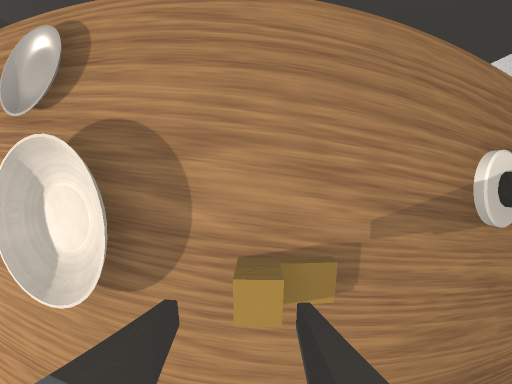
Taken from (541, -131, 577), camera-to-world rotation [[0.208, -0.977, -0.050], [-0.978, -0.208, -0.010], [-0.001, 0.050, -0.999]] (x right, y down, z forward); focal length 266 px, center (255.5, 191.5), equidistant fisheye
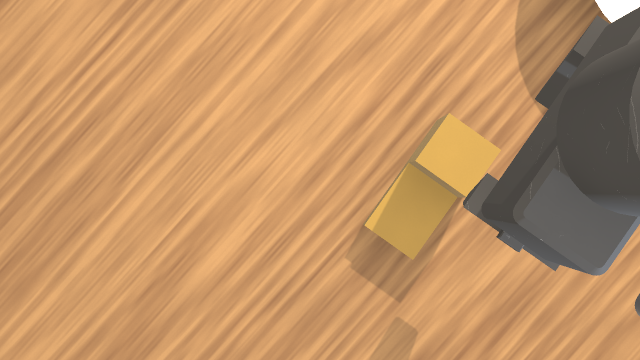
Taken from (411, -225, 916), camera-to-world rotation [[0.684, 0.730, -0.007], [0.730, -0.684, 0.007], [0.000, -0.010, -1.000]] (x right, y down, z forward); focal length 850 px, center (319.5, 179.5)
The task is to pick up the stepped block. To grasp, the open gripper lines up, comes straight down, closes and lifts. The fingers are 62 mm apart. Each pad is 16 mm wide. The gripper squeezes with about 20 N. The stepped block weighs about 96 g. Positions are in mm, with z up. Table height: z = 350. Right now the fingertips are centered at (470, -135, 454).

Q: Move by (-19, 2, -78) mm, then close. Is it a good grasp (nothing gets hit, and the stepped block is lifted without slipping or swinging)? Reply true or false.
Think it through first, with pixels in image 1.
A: Open fingertips: (199, 286) and (275, 287)
Their height above the table: 25 mm
Way in: a finger hits the stepped block at (283, 294).
Answer: false

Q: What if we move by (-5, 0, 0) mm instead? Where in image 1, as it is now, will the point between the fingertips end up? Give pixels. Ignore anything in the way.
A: (235, 323)

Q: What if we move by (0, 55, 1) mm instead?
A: (136, 290)

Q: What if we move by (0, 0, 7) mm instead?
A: (235, 321)

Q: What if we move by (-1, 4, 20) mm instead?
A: (223, 336)

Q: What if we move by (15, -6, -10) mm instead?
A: (254, 285)

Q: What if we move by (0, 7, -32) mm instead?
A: (229, 288)

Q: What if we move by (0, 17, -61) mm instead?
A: (220, 270)

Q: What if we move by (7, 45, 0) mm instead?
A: (154, 282)
